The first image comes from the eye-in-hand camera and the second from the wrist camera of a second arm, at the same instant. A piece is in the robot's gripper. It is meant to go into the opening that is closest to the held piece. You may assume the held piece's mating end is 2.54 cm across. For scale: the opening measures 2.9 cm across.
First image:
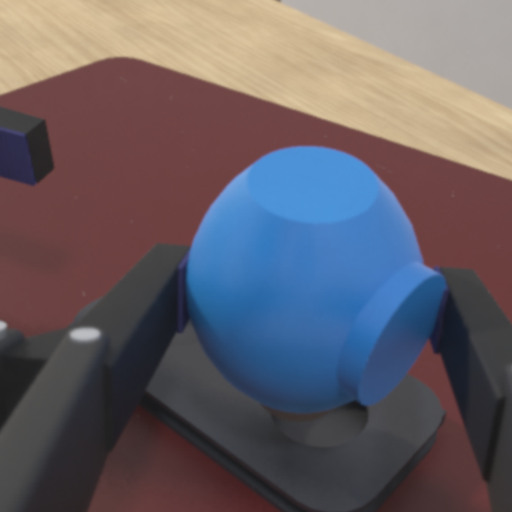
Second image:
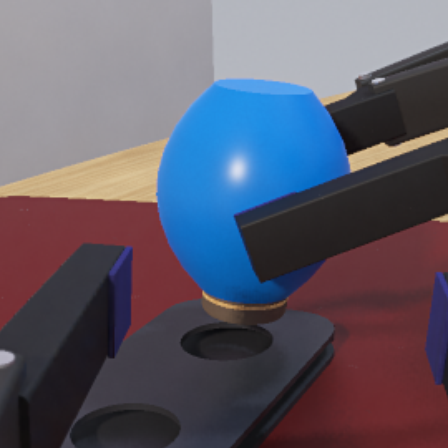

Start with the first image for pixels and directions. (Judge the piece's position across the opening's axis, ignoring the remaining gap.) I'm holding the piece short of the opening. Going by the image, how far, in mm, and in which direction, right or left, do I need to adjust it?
7 mm, right
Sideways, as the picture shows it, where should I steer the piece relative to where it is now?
Further right
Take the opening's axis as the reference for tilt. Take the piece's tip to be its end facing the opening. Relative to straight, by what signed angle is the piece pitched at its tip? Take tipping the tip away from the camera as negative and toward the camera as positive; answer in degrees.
-6°
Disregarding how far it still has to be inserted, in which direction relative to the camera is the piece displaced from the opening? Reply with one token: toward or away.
toward
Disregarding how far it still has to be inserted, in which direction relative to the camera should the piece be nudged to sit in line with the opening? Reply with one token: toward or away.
away
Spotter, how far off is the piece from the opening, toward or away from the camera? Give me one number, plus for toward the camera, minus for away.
+5 mm
